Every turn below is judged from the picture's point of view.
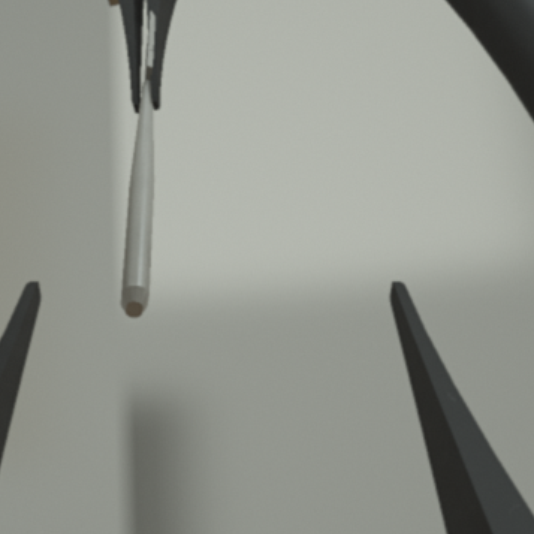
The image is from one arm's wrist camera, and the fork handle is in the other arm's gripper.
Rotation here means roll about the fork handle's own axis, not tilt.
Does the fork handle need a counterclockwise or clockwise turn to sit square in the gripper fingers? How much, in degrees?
19° counterclockwise

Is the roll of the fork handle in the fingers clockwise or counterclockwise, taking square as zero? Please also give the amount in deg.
19° clockwise
